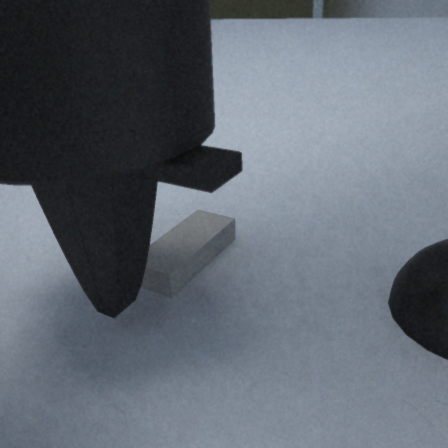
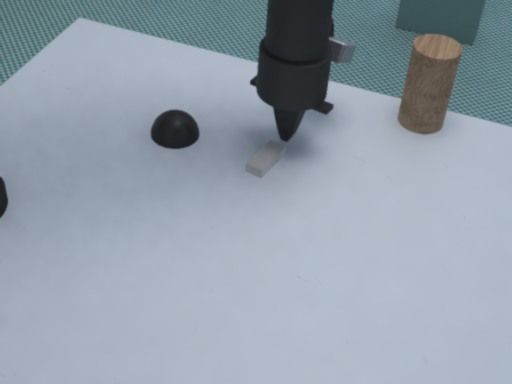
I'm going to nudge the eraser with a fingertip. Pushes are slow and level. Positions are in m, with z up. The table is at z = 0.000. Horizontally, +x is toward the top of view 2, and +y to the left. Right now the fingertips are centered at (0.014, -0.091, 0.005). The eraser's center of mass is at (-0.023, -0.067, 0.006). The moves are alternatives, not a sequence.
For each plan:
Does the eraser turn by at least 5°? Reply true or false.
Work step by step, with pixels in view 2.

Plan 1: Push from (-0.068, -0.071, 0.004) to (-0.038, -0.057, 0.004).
Center of mass: (265, 158)
Path: (270, 186) to (256, 167)
Looking along the push, its line passes 0.016 m left of the center of mass.
Pushing on the left turns it clockwise.
Answer: true

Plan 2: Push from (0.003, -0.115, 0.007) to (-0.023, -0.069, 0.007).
Center of mass: (265, 158)
Path: (308, 145) to (267, 157)
The line of the push goes through the center of mass.
The fingertip meets that side 50° from head-on, so it slides along it, and the force ends up right of the center of mass.
That turns it counterclockwise.
Answer: true

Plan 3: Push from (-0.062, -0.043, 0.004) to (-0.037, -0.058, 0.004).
Center of mass: (265, 158)
Path: (242, 181) to (257, 167)
The line of the push goes through the center of mass.
That leaves almost no lever to turn it.
Answer: false
